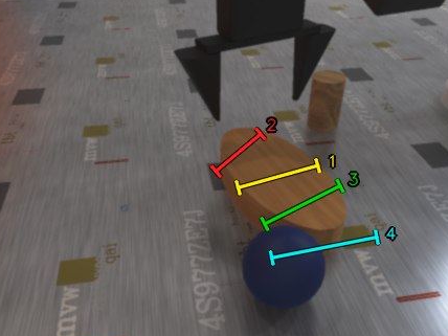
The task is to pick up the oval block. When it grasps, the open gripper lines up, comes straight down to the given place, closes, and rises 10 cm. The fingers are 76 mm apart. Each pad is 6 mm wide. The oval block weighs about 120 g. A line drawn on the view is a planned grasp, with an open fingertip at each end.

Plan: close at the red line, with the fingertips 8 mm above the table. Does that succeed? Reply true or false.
false
